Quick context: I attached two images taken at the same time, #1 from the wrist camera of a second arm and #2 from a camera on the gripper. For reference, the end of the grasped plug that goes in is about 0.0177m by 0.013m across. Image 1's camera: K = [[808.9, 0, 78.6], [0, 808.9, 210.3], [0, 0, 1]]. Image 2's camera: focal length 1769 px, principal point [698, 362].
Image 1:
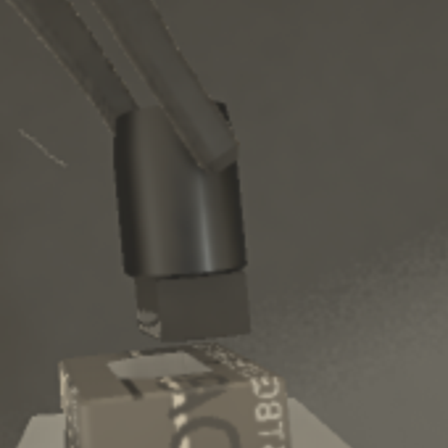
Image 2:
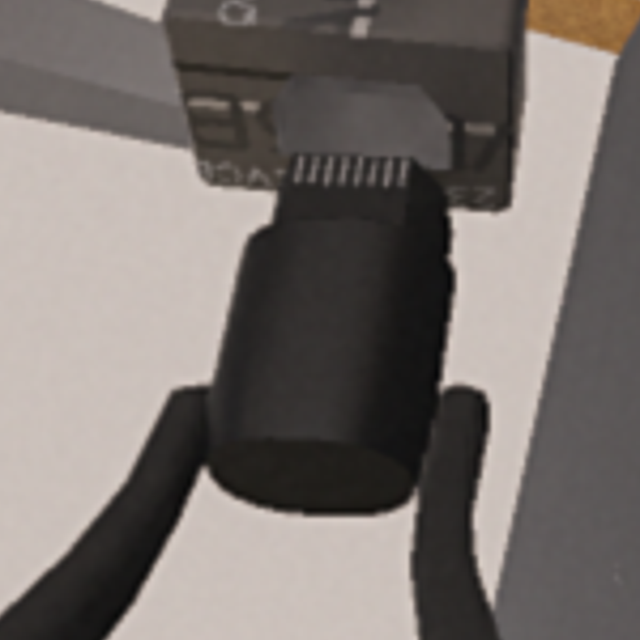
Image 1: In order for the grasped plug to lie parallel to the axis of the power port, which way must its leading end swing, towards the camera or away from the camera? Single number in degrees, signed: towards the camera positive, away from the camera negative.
0
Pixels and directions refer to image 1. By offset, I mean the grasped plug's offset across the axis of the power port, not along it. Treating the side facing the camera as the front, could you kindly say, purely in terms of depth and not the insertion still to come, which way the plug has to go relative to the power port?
Toward the front
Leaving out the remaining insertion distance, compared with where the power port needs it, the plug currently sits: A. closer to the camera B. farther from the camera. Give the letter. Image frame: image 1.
B
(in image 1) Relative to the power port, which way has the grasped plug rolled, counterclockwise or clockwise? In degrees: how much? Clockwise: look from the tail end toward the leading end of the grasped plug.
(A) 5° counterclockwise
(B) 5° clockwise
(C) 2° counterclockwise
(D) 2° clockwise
A
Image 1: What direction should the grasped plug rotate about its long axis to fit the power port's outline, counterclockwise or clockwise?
clockwise
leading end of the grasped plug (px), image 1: [189, 331]
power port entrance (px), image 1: [155, 365]
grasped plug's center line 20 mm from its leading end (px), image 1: [177, 205]
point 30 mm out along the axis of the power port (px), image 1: [136, 173]
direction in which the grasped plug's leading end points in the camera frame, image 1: [0.09, 1.00, -0.01]
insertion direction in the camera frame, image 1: [0.09, 1.00, -0.01]
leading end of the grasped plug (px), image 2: [364, 192]
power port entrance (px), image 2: [361, 122]
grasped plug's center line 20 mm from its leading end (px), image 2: [335, 350]
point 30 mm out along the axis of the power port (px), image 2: [314, 363]
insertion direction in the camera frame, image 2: [0.05, -0.85, 0.53]
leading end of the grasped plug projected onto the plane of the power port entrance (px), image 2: [370, 159]
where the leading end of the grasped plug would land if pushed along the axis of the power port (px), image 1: [192, 360]
